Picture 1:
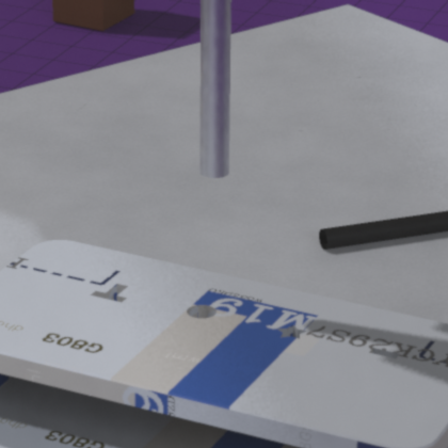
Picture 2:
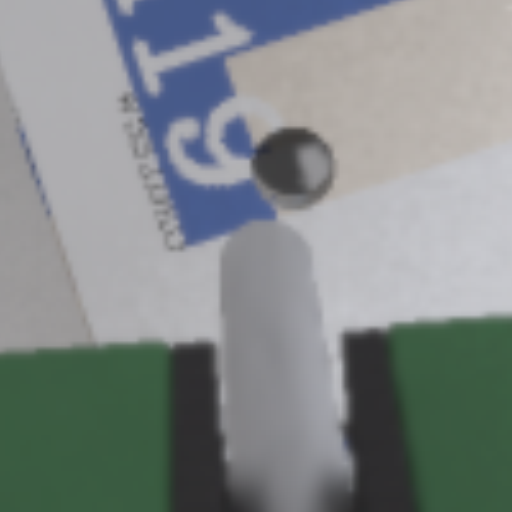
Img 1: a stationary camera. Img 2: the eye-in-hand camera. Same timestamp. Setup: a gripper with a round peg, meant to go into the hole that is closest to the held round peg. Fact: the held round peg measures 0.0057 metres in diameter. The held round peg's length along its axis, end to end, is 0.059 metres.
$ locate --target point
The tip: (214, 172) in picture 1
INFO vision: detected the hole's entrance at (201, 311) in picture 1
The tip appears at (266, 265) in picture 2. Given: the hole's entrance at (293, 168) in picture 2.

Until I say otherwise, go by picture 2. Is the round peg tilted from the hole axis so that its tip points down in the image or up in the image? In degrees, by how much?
0°

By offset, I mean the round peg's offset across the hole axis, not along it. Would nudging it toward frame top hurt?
Yes

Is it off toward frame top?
Yes
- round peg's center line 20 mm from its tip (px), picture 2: (276, 360)
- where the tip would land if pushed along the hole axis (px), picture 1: (212, 308)
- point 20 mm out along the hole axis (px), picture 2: (302, 237)
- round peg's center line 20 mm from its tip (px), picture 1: (215, 75)

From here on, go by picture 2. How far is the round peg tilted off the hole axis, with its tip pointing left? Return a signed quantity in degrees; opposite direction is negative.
0

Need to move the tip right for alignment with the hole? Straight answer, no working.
yes
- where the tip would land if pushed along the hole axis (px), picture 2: (257, 159)
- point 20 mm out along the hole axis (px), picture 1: (202, 220)
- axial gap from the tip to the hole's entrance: 30 mm

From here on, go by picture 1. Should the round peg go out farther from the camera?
No

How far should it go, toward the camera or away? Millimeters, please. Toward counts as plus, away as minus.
+1 mm
